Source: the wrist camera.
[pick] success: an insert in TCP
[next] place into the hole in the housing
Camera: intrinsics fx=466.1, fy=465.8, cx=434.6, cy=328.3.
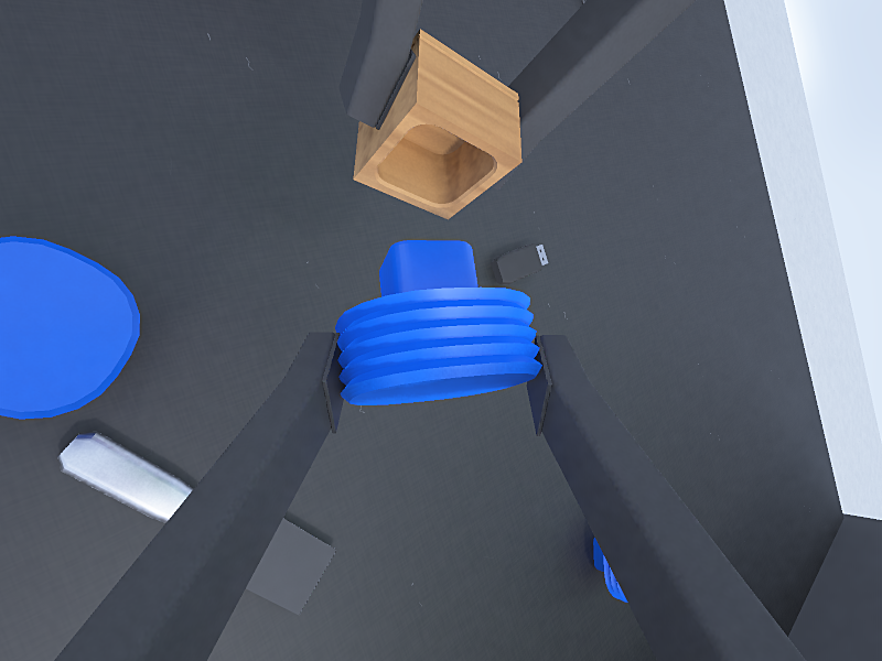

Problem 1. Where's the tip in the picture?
(423, 257)
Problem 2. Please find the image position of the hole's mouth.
(434, 171)
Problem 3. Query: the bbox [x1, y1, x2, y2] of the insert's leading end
[378, 240, 473, 272]
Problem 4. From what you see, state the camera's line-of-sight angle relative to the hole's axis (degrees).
51
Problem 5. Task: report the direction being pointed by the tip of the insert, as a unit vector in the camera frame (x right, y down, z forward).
[-0.13, -0.96, 0.24]
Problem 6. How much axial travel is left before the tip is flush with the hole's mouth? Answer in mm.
14.9 mm
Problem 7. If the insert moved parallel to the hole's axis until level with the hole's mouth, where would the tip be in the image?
(425, 214)
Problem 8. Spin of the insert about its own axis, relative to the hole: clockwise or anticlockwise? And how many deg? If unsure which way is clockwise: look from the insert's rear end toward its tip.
18° anticlockwise
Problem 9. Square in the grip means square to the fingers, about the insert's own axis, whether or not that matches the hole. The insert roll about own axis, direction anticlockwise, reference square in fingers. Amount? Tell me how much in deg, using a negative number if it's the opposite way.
-17
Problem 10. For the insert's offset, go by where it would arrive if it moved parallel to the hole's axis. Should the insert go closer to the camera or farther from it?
Closer
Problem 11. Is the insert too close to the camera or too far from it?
Too far
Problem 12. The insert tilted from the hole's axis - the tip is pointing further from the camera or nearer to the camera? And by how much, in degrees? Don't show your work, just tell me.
7° nearer
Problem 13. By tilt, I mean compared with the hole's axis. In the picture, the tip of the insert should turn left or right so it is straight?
right
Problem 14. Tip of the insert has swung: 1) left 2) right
1
